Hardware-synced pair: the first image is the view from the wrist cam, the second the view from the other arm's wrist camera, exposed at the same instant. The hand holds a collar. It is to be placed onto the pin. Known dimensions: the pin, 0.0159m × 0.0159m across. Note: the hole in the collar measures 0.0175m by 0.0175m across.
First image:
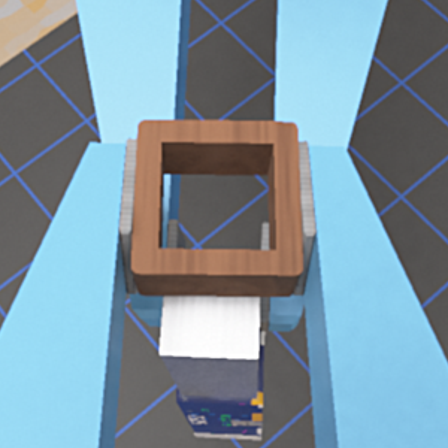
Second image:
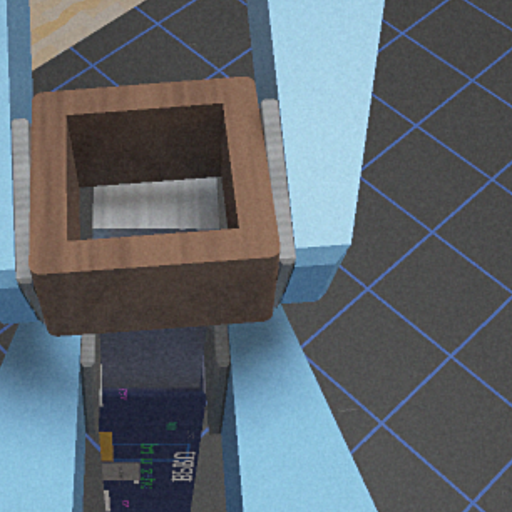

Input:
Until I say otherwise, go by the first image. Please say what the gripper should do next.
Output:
Tilt the collar's back end 4° to the left, pivoting on its leading end. Twist it 3° clockwise, as seen from its back end. Shift the collar 3 mm to the left and 13 mm toward the viewer. Then slide it straight on.
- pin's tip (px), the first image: (211, 308)
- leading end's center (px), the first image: (215, 223)
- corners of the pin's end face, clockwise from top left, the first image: (166, 260), (260, 264), (257, 358), (159, 354)
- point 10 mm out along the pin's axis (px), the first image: (207, 292)
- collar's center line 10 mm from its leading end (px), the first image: (217, 200)
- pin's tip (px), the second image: (155, 180)
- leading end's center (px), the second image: (154, 239)
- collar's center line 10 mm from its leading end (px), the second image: (149, 184)
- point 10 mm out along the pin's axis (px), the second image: (156, 125)
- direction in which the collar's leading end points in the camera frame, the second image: [0.06, 0.52, 0.85]
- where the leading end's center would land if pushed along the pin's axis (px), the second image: (153, 263)
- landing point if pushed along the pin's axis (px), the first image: (217, 233)
